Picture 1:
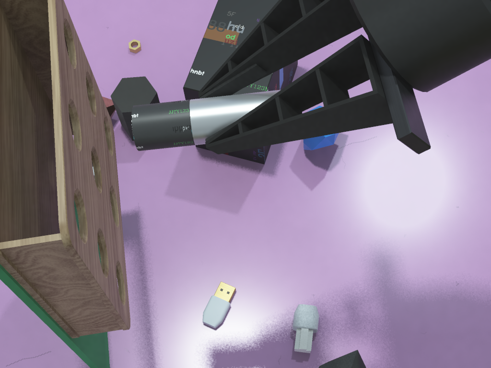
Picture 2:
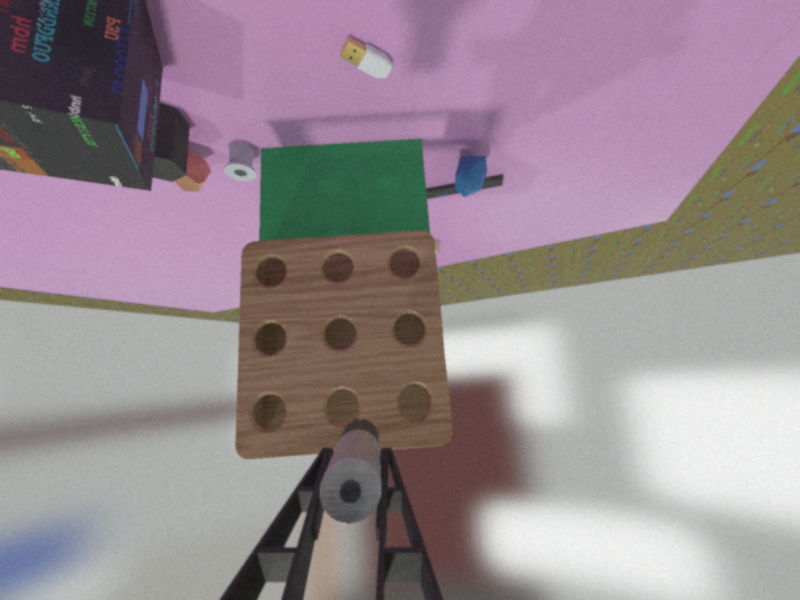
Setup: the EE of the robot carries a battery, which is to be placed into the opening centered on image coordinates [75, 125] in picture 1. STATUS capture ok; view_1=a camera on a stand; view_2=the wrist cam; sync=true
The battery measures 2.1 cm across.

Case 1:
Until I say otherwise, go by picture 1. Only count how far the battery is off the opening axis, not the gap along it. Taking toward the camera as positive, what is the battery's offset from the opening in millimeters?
20.0 mm
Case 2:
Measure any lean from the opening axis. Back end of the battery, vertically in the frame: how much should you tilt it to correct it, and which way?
2°, up
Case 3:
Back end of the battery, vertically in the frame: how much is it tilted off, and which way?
2°, down
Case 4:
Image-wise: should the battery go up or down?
Up
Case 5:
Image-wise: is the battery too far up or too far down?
Too far down
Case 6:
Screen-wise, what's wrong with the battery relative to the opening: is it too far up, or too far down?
It's too far down on the screen.
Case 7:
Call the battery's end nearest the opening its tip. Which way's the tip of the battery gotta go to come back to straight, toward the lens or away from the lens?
Toward
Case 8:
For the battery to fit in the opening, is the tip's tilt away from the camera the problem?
Yes
